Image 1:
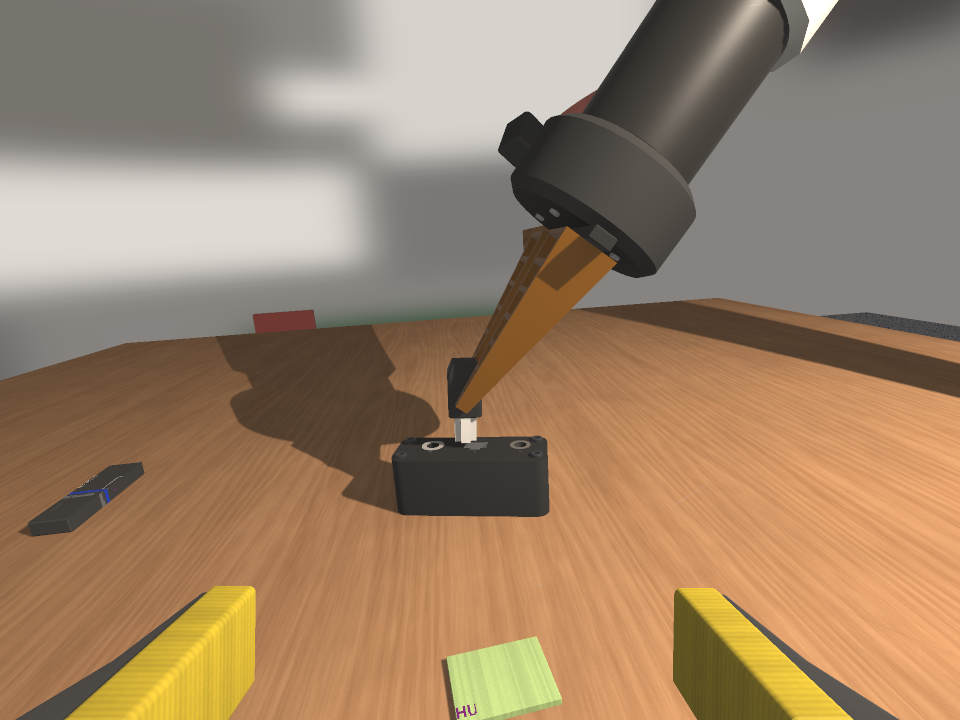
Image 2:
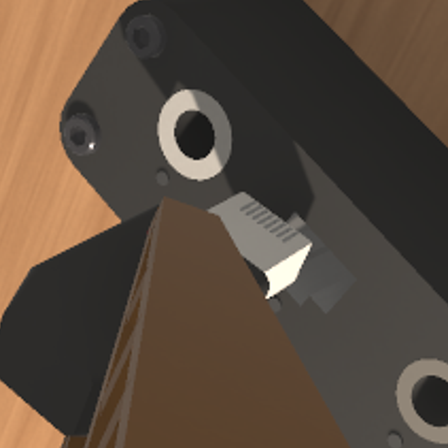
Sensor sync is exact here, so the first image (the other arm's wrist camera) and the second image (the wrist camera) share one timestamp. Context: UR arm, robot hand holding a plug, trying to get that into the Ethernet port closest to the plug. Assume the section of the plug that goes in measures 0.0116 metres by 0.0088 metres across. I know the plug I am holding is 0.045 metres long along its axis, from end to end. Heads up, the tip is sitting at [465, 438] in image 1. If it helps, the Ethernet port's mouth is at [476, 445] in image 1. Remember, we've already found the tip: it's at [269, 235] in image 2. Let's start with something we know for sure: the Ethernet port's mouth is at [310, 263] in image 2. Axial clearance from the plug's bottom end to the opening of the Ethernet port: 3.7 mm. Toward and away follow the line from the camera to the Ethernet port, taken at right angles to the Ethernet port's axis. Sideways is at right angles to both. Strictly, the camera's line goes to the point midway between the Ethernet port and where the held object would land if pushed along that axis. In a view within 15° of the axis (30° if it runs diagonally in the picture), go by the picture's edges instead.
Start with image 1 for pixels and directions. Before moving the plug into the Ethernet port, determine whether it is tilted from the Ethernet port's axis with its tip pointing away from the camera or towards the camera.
away
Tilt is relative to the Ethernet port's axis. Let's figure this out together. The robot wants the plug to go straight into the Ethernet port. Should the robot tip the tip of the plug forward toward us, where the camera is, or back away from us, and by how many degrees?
Forward toward us, 5.1 degrees.
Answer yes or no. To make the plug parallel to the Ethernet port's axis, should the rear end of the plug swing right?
no
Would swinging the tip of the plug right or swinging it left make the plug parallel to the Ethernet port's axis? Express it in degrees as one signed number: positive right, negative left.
3.0
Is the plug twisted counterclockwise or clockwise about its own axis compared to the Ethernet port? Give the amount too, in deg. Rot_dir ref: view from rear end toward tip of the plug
counterclockwise, 11.1°
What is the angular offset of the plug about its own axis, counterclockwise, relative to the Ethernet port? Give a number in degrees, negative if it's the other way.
11.1
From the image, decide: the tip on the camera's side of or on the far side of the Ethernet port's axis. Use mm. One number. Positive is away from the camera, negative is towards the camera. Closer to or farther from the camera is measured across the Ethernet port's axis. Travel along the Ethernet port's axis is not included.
1.5
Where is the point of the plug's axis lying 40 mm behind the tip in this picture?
[464, 369]
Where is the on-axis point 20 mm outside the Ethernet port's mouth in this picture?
[473, 410]
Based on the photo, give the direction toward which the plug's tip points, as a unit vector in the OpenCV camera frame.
[0.01, 0.95, 0.32]
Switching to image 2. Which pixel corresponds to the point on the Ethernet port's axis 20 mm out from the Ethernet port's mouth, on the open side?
[223, 303]
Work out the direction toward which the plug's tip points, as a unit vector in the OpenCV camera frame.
[0.56, -0.30, 0.77]
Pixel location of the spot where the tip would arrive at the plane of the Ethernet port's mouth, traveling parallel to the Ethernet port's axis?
[284, 229]
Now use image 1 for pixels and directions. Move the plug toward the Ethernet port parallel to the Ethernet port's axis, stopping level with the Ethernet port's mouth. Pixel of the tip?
[466, 444]
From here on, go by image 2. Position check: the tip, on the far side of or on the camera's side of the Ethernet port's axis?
far side
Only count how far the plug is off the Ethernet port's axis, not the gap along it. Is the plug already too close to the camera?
No
